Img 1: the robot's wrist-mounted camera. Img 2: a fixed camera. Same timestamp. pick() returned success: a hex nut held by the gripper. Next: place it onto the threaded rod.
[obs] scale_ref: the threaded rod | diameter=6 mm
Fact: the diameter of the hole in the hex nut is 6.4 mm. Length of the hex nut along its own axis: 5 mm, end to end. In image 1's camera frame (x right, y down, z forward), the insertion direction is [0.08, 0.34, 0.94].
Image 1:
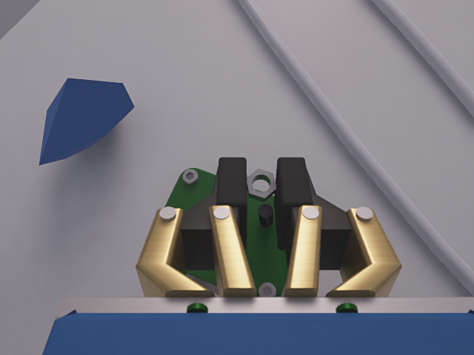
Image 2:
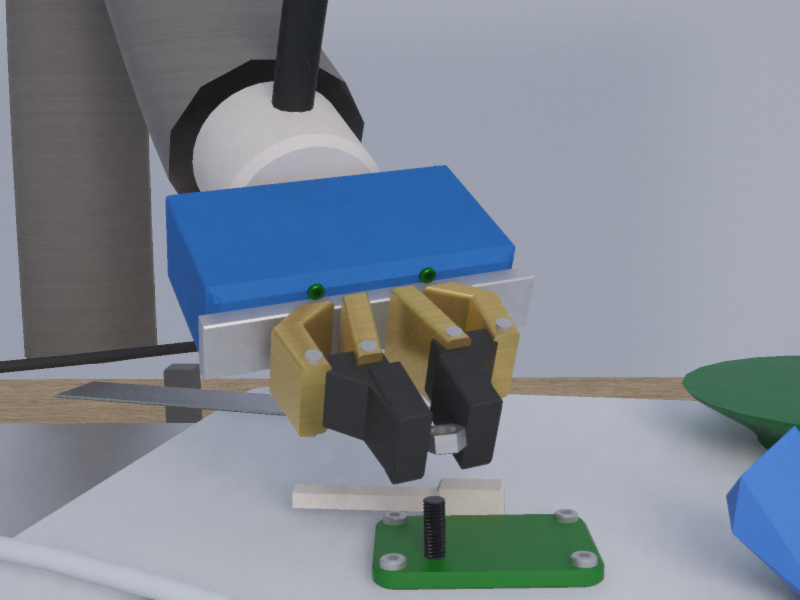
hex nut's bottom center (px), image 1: [260, 187]
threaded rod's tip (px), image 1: [265, 210]
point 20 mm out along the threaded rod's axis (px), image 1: [264, 194]
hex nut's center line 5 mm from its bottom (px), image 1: [261, 183]
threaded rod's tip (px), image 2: [434, 499]
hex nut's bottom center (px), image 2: [445, 448]
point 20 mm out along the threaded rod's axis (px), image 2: [433, 424]
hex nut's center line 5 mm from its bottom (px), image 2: [443, 430]
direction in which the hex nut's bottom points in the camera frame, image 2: [0.09, 0.98, 0.17]
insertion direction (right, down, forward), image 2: [0.02, 0.99, 0.15]
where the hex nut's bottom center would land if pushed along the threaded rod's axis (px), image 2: [445, 503]
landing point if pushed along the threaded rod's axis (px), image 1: [261, 200]

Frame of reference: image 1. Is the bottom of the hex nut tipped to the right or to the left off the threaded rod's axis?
left

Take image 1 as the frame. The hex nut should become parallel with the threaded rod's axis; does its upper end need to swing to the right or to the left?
left

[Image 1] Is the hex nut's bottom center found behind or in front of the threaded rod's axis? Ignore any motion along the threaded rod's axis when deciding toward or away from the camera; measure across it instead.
behind

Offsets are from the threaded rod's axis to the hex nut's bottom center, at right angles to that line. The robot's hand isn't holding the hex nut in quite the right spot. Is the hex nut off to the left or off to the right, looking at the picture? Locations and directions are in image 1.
It's off to the left.

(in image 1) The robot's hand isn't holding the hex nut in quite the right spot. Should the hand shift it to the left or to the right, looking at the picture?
It should shift it to the right.

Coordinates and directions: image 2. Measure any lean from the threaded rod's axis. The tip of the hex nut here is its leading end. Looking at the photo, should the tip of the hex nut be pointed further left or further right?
It should be pointed further left.

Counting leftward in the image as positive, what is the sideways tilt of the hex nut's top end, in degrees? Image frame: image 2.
4°
